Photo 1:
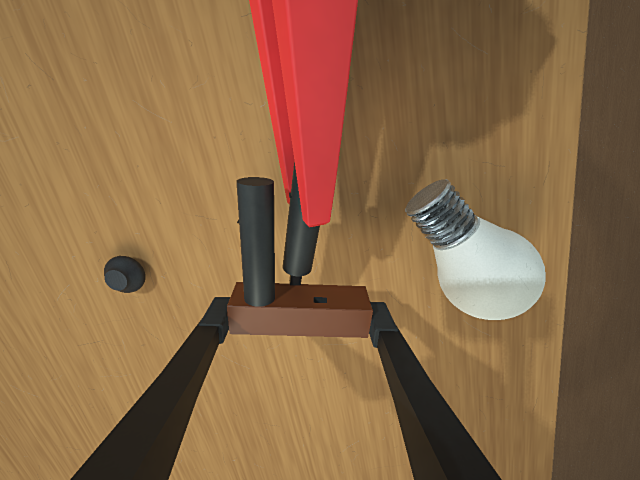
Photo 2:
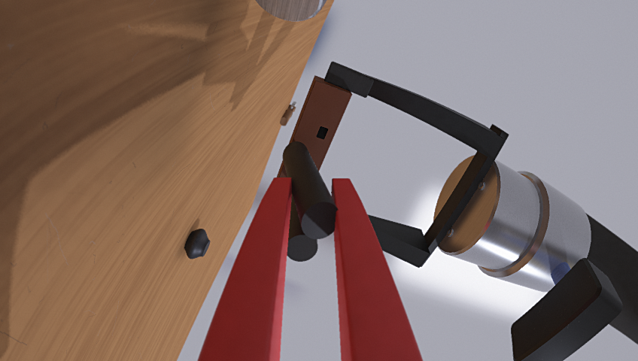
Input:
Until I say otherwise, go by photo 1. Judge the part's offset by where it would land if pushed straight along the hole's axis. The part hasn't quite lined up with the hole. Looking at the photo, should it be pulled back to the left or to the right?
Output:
It should be pulled back to the right.
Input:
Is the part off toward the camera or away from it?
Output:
away
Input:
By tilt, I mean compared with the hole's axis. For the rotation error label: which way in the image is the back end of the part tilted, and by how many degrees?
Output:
Right, 6°
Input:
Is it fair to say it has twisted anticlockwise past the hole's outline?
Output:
Yes
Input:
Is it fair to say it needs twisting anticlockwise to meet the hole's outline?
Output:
No
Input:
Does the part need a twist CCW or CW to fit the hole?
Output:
It needs a 9° twist CW.
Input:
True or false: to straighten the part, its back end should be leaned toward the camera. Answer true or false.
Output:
false
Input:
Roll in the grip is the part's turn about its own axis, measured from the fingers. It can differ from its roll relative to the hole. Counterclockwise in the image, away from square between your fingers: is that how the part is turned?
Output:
No
